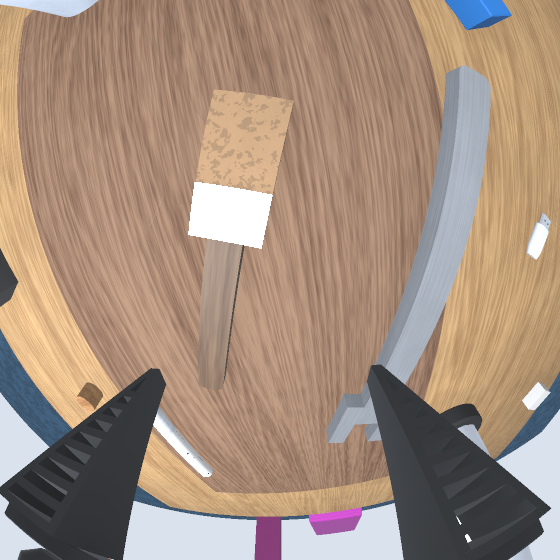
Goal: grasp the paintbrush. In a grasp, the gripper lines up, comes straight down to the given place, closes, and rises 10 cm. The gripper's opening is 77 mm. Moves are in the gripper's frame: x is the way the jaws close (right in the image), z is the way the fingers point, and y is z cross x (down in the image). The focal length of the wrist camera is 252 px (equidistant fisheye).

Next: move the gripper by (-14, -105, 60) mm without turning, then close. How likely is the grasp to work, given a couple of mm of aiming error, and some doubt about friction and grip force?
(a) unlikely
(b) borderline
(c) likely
b

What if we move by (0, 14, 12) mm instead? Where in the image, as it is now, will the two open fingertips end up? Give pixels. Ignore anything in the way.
(181, 380) and (356, 377)

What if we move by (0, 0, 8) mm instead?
(169, 363) and (363, 359)

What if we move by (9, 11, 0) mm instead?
(191, 397) and (384, 390)

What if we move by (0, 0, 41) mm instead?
(192, 319) and (345, 314)
